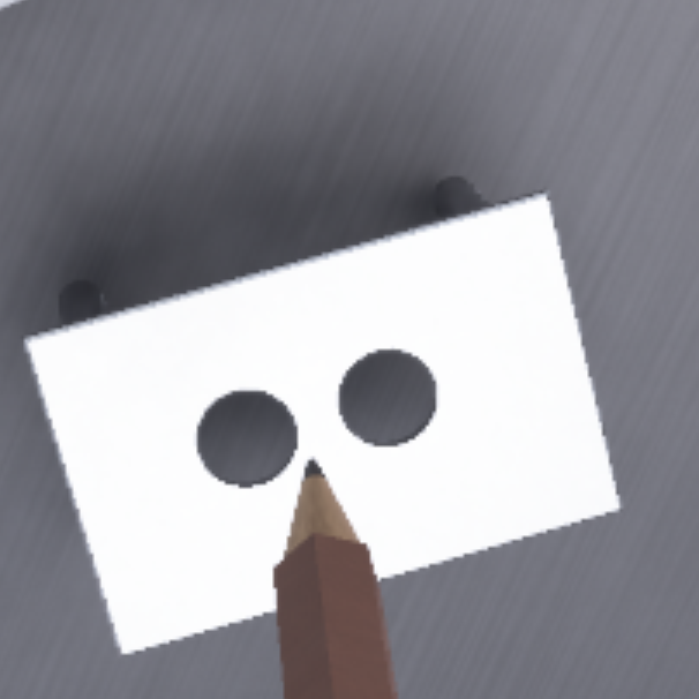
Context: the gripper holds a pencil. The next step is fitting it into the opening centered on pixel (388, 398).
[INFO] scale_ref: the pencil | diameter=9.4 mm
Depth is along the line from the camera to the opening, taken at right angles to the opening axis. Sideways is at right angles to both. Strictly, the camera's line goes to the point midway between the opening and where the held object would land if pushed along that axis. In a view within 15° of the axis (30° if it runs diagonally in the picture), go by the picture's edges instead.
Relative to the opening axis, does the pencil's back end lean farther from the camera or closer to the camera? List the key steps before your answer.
Leading end at [311, 462]
30 mm back along its center line: [334, 640]
If it were straight, that would be at [358, 572]
The difference has a component of 53.9 px farther from the camera
At about 11.66 px/mm, that's 53.9 / 11.66 = 4.6 mm
Its back end leans asin(4.6 / 30) = 9° that way, so its leading end points closer to the camera
=> Farther

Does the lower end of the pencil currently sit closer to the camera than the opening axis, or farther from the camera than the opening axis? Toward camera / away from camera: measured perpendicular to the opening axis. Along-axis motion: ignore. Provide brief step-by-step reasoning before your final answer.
Leading end at [311, 462], opening at [388, 398]
Gap along the axis ≈ 23.2 mm
Pushed straight in, it lands at [282, 393]
Its miss has a component of 50.4 px closer to the camera
Scale that way ≈ 9.62 px/mm
Offset = 50.4 / 9.62 = 5.2 mm
=> Closer

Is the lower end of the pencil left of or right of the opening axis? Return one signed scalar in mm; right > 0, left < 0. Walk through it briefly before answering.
Leading end at [311, 462], opening at [388, 398]
Gap along the axis ≈ 23.2 mm
Pushed straight in, it lands at [282, 393]
Its miss has a component of 92.4 px left
Scale that way ≈ 10.08 px/mm
Offset = 92.4 / 10.08 = 9.2 mm
=> -9.2

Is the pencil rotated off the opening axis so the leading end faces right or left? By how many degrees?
Right, 8°

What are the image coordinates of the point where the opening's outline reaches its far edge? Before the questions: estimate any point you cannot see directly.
[409, 441]

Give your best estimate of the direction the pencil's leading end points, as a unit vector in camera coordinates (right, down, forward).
[-0.11, -0.46, 0.88]
